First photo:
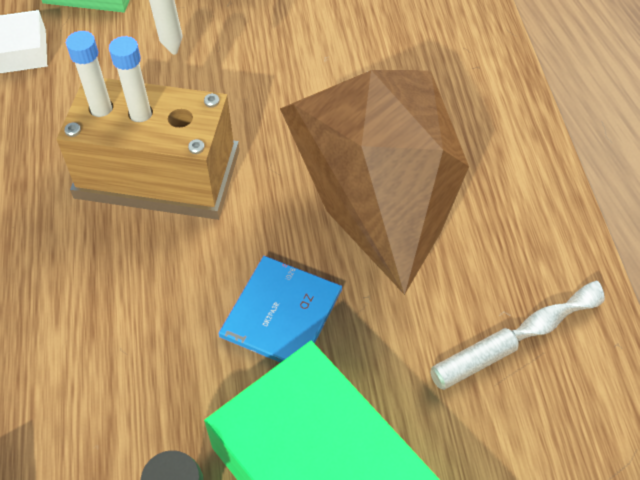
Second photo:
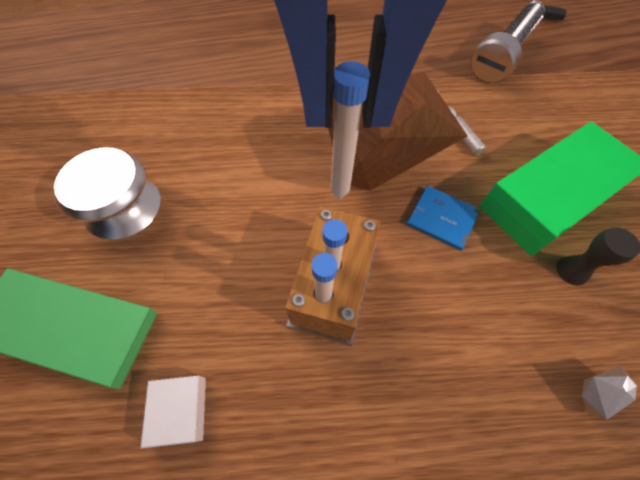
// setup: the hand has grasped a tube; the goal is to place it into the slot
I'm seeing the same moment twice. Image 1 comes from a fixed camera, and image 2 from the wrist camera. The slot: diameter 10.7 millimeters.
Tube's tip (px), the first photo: (174, 52)
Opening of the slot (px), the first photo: (180, 118)
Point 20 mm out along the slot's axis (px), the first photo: (173, 85)
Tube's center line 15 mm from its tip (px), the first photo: (167, 23)
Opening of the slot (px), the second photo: (340, 236)
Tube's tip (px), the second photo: (339, 197)
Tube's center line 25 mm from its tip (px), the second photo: (342, 165)
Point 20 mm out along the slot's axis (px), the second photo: (342, 218)
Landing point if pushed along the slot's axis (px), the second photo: (336, 232)
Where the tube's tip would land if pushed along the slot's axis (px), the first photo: (186, 113)

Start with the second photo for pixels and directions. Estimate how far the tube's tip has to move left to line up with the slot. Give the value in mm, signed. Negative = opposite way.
-3

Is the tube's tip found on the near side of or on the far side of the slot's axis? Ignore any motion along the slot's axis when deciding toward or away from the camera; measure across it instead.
Far side

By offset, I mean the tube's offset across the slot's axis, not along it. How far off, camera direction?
2 mm too far from the camera.

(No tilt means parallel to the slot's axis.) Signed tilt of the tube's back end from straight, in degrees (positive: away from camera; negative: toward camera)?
-2°

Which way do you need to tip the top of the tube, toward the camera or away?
away
